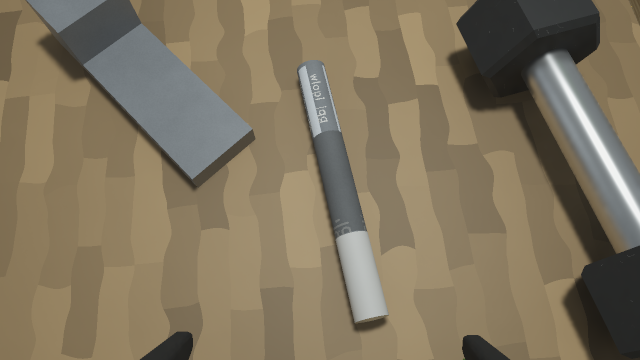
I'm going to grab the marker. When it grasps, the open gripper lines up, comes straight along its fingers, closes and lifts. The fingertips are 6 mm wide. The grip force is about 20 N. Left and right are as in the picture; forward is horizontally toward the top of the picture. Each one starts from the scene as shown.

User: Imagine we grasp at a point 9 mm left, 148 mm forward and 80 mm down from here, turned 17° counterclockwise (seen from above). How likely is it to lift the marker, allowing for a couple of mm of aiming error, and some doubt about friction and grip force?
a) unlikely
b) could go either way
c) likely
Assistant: a

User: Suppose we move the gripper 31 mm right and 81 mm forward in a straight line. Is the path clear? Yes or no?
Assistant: Yes

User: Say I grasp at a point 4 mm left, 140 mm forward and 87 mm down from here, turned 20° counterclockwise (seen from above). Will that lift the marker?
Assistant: Yes.
